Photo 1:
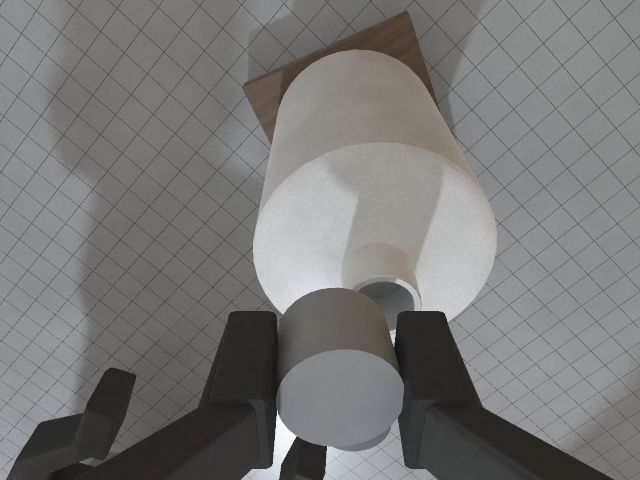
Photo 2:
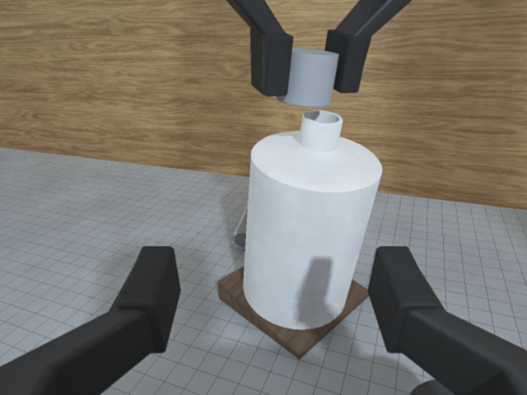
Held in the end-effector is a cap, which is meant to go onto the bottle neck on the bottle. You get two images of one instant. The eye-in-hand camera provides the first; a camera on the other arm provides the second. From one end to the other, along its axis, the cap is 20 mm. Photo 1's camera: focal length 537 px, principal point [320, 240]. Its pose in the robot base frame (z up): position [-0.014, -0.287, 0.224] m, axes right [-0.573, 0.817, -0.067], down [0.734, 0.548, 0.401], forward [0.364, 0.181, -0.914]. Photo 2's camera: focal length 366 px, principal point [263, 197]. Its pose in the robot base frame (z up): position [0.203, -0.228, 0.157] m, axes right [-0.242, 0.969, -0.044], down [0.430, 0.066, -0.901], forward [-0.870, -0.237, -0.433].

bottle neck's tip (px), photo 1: [382, 307]
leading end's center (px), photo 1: [332, 333]
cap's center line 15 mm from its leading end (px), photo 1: [338, 381]
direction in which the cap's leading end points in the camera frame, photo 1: [-0.05, -0.46, 0.89]
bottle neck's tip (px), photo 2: [322, 116]
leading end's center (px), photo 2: [302, 100]
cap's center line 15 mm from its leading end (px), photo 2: [308, 64]
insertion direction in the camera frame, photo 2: [-0.07, 0.84, 0.54]
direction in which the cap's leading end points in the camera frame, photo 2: [-0.09, 0.89, 0.45]
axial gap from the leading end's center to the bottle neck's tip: 8.2 mm
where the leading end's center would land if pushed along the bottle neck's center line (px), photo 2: [300, 118]
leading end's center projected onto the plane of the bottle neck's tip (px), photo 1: [331, 308]
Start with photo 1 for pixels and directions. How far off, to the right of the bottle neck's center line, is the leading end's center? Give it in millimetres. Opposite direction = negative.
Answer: -11.5
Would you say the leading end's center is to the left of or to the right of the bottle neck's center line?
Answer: left
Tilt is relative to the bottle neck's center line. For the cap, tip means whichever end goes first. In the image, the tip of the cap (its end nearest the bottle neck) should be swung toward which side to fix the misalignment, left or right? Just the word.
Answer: right
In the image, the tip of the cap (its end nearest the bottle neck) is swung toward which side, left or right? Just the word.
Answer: left
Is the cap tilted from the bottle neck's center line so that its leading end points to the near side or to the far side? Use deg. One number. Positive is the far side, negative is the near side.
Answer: 5
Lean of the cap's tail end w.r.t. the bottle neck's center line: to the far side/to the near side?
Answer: near side
